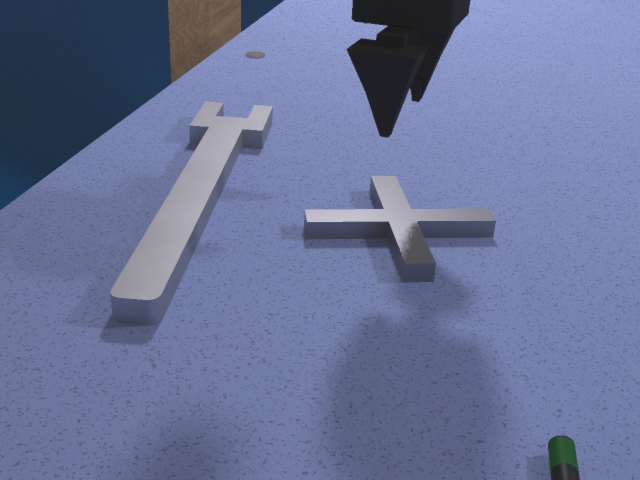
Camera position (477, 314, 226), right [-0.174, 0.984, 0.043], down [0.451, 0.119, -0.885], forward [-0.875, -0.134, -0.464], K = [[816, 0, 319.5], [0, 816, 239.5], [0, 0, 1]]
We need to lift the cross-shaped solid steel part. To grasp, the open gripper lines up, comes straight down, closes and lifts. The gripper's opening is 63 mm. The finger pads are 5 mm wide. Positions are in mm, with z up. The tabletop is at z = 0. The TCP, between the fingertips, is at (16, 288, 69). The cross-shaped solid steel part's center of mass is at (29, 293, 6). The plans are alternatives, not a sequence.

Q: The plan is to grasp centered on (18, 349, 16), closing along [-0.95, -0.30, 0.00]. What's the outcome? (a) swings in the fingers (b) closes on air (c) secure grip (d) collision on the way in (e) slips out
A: b

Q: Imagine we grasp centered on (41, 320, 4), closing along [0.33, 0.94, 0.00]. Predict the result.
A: A finger hits the cross-shaped solid steel part on the way in.

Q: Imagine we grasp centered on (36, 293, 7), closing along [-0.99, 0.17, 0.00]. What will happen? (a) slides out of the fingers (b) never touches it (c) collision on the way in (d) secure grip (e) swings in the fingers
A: d

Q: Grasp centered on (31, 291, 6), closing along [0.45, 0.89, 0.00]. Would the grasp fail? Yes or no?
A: No

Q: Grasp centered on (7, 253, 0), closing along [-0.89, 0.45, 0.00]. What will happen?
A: A finger hits the cross-shaped solid steel part on the way in.

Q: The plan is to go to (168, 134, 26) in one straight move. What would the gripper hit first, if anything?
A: Nothing
